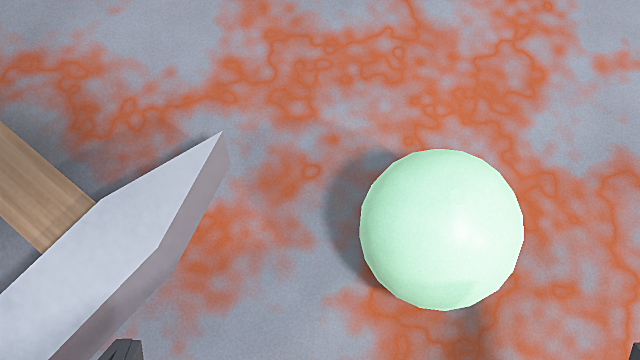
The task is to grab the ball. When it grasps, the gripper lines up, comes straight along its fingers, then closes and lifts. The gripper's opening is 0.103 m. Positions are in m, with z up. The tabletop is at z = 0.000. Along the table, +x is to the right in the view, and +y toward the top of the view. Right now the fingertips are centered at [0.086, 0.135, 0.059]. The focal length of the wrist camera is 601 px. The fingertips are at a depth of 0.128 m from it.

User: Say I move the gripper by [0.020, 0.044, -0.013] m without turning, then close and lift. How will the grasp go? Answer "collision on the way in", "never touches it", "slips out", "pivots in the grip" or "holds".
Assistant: slips out

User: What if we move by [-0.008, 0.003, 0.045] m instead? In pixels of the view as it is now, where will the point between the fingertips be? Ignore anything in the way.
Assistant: [371, 290]

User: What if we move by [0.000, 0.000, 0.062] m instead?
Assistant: [454, 282]

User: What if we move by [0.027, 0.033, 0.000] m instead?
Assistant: [495, 216]

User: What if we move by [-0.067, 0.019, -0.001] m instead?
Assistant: [88, 269]

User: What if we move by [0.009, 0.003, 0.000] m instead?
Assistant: [428, 343]

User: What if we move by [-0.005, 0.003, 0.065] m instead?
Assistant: [410, 247]
